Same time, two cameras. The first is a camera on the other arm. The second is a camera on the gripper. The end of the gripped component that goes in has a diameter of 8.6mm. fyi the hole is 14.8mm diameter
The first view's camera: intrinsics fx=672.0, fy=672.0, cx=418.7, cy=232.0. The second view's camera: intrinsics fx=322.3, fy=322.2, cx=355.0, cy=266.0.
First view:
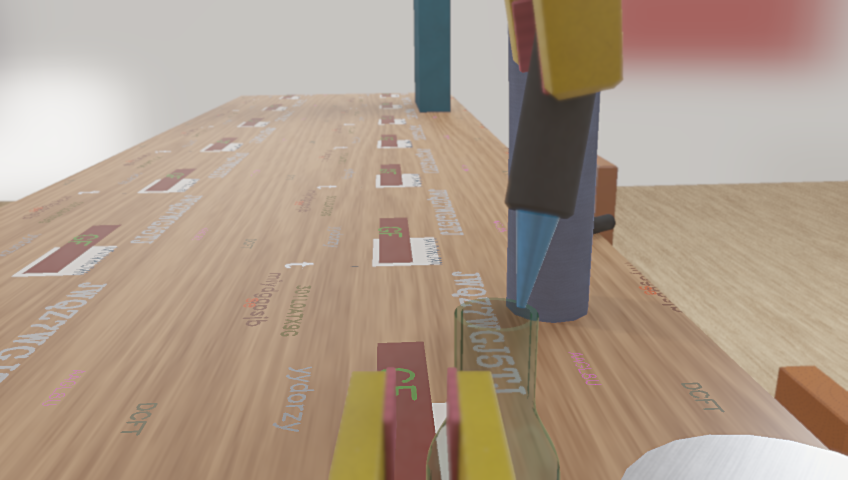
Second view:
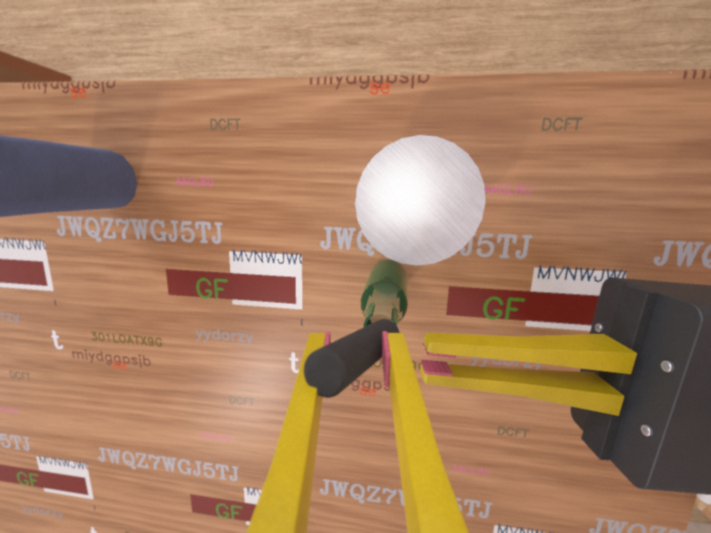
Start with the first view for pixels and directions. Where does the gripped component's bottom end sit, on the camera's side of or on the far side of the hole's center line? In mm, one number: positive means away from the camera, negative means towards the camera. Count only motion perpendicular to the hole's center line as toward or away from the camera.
-7.5
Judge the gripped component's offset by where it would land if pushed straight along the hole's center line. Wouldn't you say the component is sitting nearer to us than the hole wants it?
Yes
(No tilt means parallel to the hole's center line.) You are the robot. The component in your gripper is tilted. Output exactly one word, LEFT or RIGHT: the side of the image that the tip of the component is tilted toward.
LEFT
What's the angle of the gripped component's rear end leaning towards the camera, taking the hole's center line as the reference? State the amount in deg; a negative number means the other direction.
-17
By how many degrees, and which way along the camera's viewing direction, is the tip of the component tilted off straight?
17° toward the camera
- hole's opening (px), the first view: (496, 313)
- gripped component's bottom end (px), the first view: (520, 307)
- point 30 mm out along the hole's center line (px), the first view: (499, 172)
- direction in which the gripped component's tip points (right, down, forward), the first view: [-0.18, 0.98, 0.02]
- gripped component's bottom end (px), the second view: (396, 326)
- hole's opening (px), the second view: (380, 327)
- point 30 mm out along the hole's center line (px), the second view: (375, 356)
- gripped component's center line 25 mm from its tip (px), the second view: (381, 336)
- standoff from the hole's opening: 4.9 mm
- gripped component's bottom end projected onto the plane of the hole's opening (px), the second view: (396, 323)
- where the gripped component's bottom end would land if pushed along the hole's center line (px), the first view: (519, 330)
